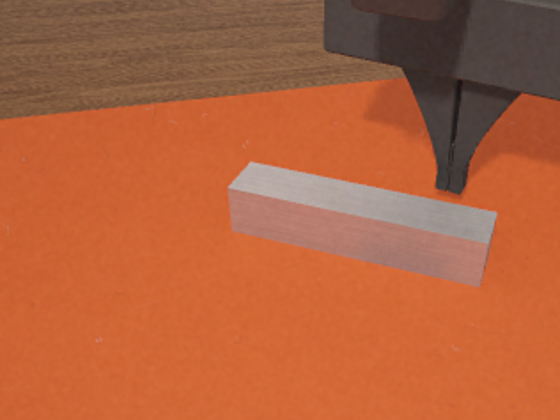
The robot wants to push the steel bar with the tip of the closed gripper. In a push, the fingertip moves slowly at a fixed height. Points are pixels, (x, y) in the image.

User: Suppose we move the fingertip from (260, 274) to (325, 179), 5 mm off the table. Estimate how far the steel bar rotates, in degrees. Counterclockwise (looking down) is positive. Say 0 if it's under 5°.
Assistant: -50

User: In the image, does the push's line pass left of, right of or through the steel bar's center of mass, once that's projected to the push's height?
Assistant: Left of it

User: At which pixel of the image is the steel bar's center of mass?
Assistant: (360, 222)
